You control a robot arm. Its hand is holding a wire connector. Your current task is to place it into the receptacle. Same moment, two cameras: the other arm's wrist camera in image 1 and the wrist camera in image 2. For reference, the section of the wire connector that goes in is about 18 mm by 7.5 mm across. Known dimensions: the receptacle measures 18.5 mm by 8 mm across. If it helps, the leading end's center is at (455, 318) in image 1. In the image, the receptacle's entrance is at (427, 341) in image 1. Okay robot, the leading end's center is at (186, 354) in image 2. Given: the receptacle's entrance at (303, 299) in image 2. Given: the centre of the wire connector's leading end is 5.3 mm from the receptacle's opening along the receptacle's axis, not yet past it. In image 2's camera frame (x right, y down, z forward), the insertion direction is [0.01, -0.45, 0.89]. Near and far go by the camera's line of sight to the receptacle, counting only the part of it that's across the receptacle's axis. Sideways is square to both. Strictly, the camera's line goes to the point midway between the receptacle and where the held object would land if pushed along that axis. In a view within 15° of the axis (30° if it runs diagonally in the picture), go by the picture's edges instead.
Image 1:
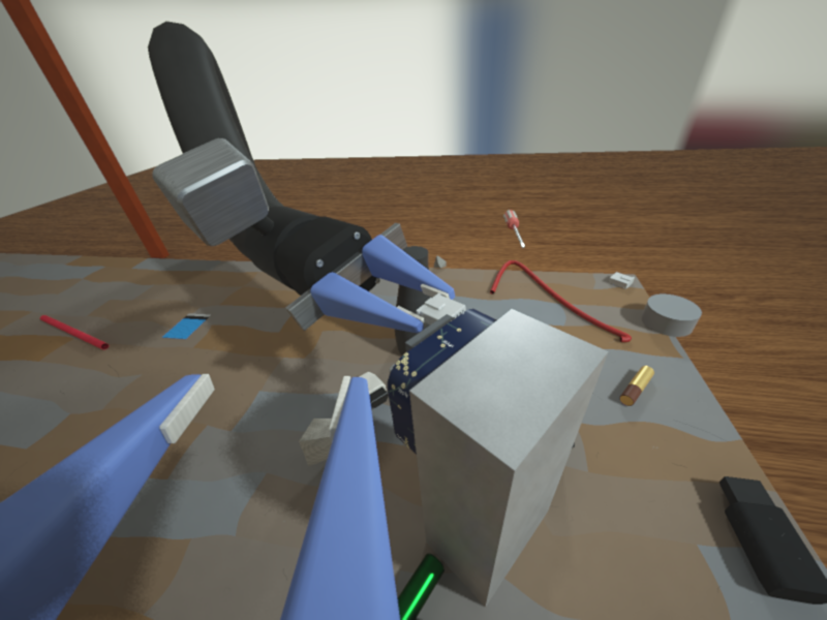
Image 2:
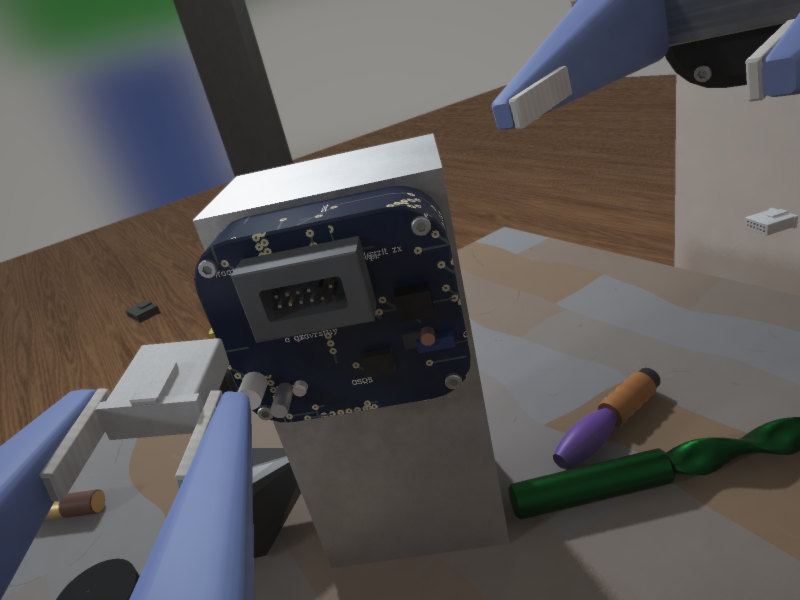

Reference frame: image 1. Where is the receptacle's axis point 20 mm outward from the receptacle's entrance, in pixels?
(399, 324)

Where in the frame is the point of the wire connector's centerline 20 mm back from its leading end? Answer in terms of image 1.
(429, 307)

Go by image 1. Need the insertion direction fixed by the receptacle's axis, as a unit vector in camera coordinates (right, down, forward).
[0.71, 0.39, -0.59]

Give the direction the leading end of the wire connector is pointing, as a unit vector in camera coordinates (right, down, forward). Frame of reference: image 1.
[0.70, 0.33, -0.63]

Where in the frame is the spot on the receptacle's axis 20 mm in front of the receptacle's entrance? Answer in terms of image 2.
(287, 349)

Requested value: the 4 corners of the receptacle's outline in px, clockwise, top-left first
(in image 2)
(257, 291), (339, 275), (349, 307), (269, 322)

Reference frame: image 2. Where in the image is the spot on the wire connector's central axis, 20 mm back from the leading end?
(152, 419)

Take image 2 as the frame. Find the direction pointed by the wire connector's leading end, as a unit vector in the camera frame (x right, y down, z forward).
[0.00, -0.51, 0.86]

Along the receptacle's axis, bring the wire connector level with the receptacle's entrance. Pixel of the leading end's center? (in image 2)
(194, 342)

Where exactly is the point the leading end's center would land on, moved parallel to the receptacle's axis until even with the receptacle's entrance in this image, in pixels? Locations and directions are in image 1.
(463, 322)

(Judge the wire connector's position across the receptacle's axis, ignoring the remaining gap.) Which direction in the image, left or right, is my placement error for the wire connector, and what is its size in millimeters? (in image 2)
Left, 17.5 mm

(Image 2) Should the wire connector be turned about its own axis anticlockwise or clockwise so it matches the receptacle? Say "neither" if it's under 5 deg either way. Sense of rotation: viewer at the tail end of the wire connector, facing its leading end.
Anticlockwise

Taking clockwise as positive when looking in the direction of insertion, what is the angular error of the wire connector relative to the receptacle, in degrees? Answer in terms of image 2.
6°

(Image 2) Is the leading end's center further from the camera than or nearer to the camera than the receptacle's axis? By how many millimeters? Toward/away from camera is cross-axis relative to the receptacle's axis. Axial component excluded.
Further, 22.2 mm

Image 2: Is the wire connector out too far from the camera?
Yes

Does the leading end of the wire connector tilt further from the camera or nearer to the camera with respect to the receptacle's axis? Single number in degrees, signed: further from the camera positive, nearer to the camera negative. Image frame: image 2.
-3

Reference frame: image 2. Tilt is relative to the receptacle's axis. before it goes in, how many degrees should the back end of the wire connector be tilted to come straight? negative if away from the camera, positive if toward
+3°

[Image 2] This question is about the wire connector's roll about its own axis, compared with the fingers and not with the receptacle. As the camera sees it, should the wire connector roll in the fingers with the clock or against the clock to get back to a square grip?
with the clock
